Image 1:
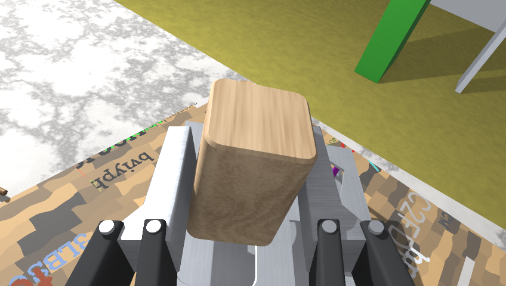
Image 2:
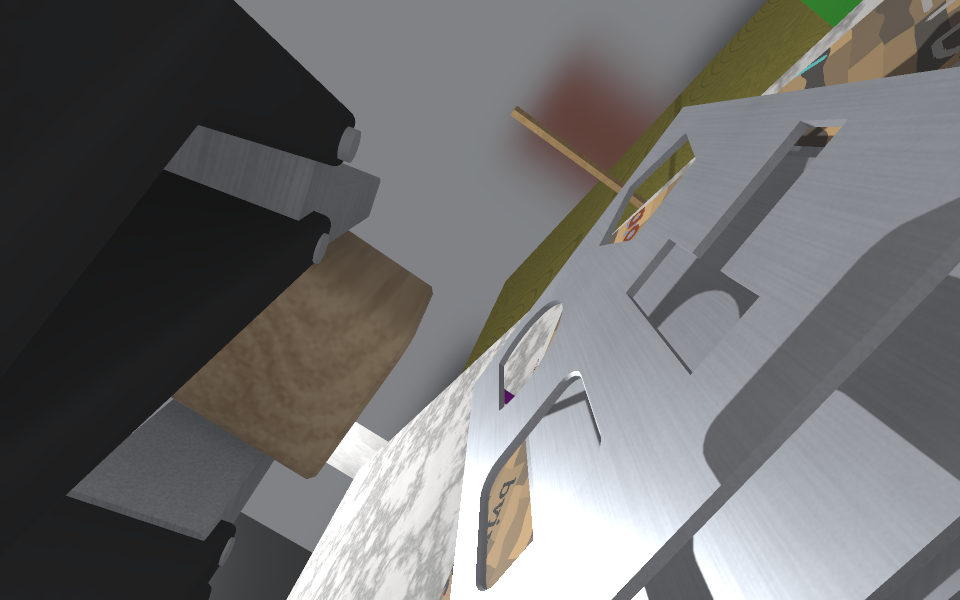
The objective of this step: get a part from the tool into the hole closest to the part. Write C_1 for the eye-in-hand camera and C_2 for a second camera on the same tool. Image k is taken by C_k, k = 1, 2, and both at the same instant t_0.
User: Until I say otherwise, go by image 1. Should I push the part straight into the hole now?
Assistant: Yes. It's lined up and straight, so push it straight in.
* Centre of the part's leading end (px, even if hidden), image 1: [231, 206]
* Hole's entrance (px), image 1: [218, 248]
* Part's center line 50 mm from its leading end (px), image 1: [257, 131]
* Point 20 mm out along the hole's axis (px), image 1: [225, 230]
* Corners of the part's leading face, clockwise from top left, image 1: [196, 170], [267, 181], [270, 246], [186, 236]
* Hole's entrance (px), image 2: [531, 469]
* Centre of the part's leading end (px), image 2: [379, 376]
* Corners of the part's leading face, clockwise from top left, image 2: [435, 288], [411, 343], [309, 486], [356, 400]
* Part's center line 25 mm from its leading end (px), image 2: [282, 314]
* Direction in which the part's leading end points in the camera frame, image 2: [0.82, 0.56, 0.13]
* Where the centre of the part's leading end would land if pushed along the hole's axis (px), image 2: [529, 471]
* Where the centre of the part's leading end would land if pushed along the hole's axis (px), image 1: [217, 248]
